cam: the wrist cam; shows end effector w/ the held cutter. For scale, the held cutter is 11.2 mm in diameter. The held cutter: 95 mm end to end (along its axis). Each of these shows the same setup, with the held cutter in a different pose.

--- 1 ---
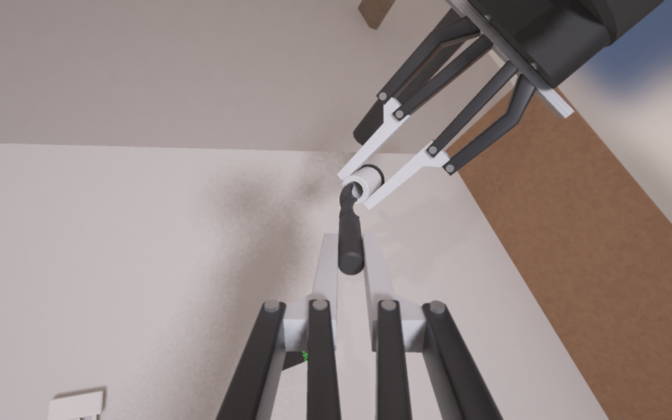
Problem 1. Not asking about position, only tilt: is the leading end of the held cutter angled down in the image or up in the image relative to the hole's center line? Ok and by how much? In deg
0°
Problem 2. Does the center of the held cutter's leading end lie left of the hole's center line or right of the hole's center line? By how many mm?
left, 3.2 mm
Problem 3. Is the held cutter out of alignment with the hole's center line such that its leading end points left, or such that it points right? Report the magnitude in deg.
left, 26°
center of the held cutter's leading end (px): (348, 190)
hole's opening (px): (354, 190)

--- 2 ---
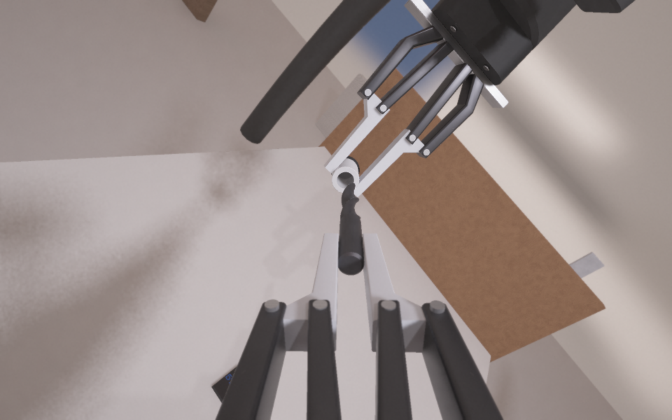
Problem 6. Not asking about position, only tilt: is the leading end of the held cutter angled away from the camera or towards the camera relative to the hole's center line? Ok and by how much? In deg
0°
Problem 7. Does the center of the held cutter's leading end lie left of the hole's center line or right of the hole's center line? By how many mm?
right, 3.0 mm
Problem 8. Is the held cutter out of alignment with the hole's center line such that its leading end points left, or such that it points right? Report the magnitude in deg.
right, 1°
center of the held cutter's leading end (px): (350, 190)
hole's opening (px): (345, 180)

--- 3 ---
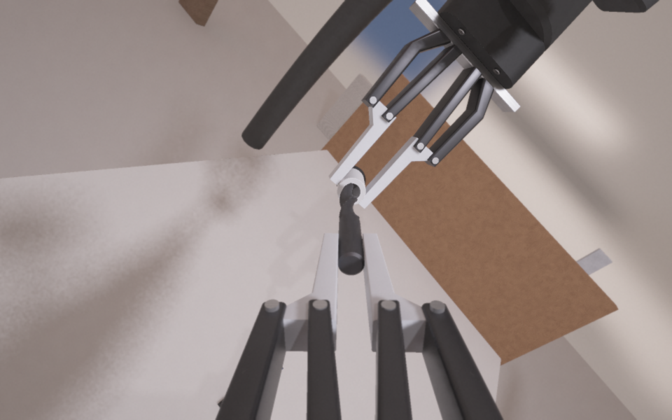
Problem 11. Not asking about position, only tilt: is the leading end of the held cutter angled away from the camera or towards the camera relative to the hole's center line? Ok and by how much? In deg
0°
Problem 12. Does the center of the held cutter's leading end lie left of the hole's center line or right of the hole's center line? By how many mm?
left, 2.2 mm
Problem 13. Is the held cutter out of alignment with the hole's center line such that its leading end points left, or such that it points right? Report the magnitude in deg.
0°
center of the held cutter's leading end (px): (348, 190)
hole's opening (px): (351, 191)

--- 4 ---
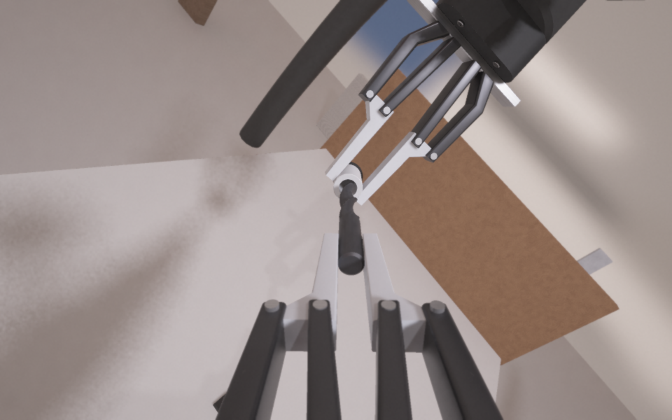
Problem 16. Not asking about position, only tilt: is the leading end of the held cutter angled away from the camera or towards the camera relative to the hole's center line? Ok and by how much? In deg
0°
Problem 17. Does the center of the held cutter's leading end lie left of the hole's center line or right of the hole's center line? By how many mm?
0.0 mm
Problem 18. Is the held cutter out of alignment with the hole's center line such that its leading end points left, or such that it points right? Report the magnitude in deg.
0°
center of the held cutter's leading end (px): (348, 190)
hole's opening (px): (347, 188)

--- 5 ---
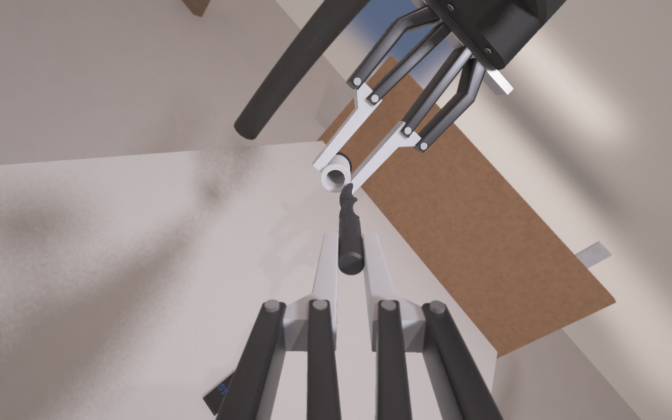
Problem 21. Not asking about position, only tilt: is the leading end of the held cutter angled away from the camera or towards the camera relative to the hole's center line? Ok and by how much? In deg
away, 1°
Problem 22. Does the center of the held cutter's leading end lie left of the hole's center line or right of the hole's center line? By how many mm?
right, 8.4 mm
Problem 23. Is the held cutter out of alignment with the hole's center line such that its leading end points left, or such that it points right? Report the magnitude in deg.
0°
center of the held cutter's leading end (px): (348, 190)
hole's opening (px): (335, 179)
